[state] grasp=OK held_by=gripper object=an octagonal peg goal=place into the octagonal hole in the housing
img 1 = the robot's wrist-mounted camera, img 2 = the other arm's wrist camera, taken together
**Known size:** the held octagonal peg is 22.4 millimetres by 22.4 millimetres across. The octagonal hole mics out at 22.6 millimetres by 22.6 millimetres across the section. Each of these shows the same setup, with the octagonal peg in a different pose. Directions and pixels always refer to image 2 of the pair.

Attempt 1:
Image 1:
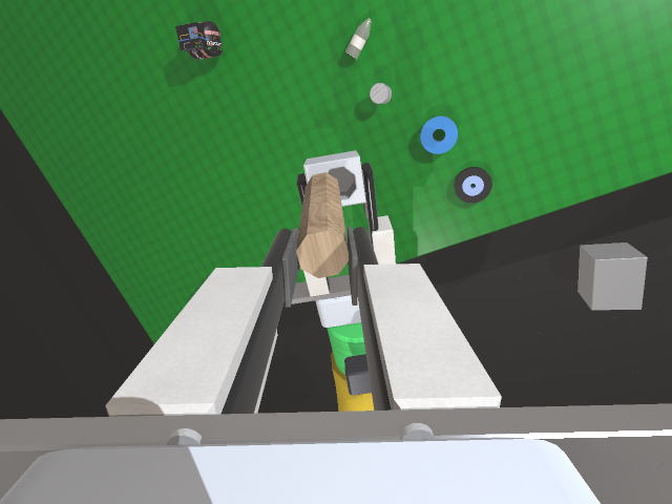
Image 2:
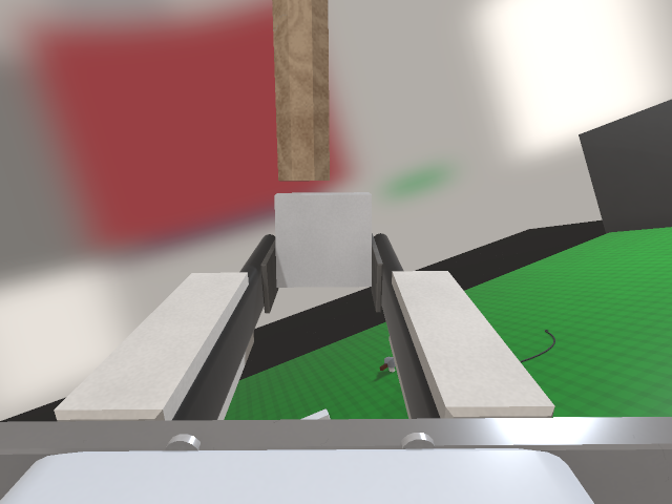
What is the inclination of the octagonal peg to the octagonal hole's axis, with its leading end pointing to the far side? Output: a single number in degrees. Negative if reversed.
5.8

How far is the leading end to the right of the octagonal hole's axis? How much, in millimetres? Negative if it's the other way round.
-11.9
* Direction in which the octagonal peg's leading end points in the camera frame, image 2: [0.01, 0.98, 0.18]

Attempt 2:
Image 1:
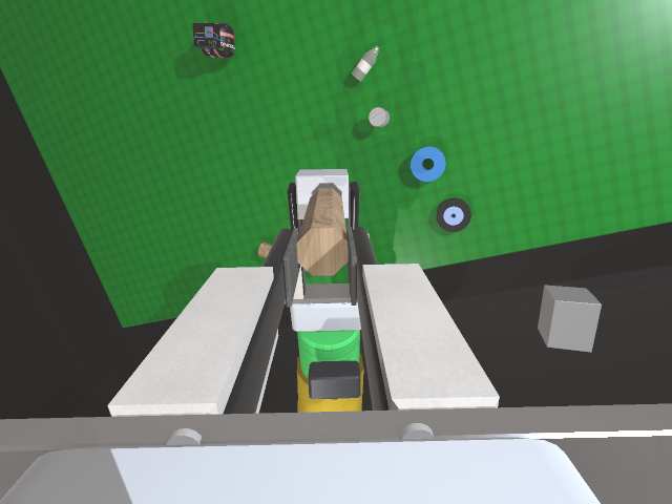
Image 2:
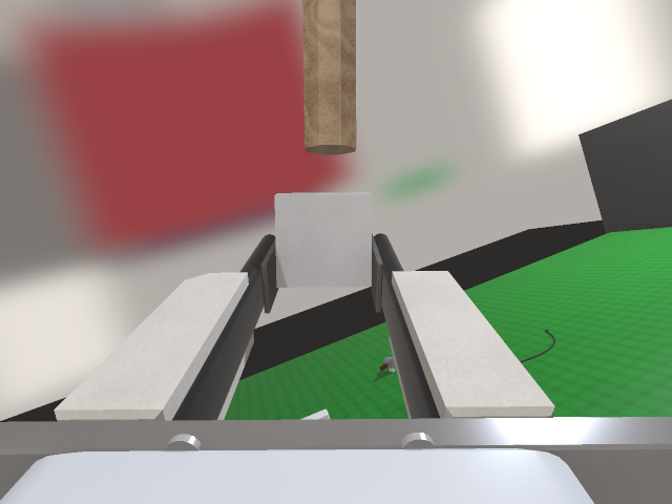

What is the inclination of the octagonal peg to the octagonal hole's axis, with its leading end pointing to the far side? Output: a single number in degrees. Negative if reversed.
0.0

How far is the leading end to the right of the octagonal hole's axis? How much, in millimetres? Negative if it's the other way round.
0.0

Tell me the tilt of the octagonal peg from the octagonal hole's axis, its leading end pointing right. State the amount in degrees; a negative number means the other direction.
0.0
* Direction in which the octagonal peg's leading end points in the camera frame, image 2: [0.01, 1.00, 0.08]

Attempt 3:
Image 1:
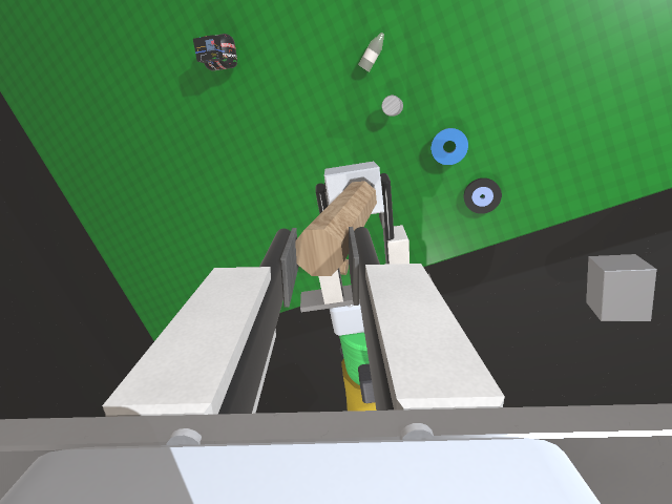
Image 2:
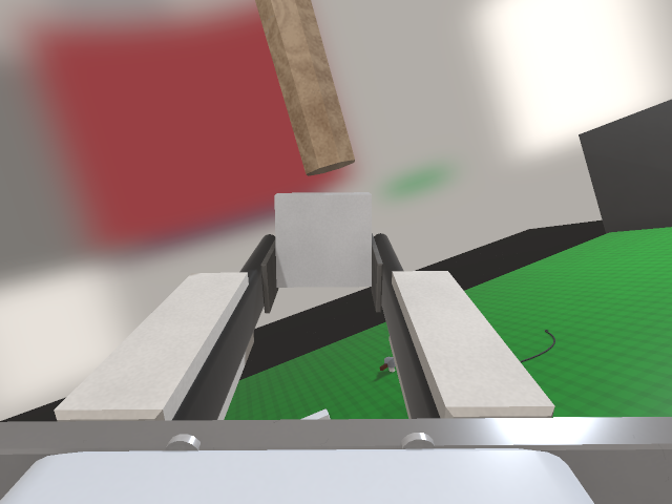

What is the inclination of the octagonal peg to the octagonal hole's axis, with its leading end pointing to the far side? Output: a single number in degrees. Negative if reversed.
0.9

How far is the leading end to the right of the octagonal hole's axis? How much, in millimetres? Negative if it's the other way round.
0.0

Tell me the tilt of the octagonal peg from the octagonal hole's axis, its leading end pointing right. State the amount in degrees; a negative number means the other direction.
15.6
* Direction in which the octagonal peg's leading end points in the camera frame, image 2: [0.28, 0.96, 0.10]

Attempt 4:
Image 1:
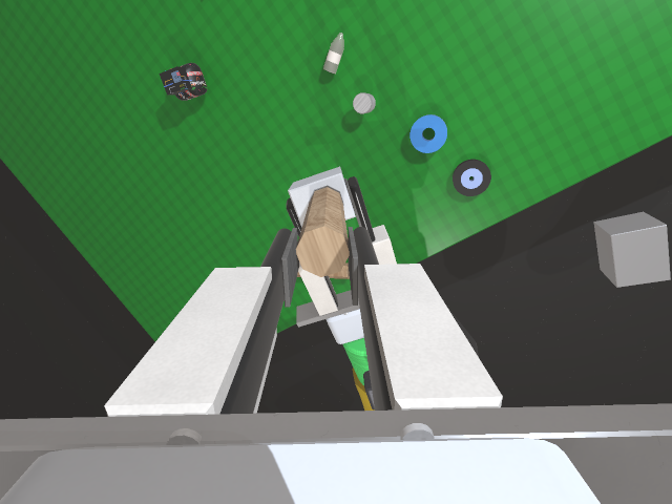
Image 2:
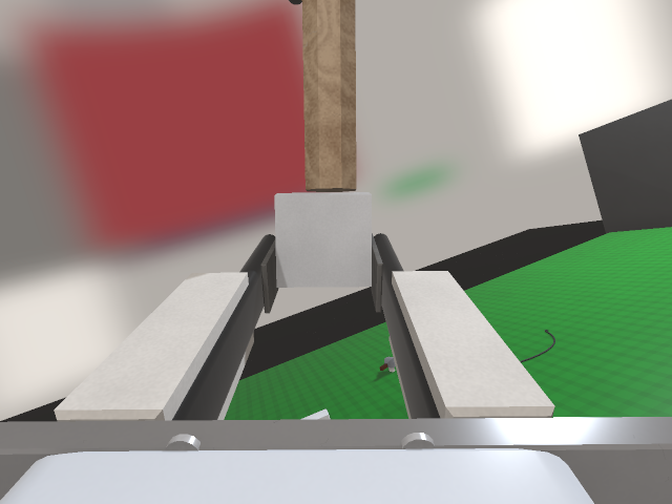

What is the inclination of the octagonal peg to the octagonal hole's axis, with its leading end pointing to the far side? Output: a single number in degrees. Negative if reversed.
0.1

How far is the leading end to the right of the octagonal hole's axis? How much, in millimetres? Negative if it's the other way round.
0.0

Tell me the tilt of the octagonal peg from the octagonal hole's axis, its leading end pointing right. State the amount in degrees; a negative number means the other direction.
0.1
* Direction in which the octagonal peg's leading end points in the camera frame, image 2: [0.01, 1.00, 0.08]
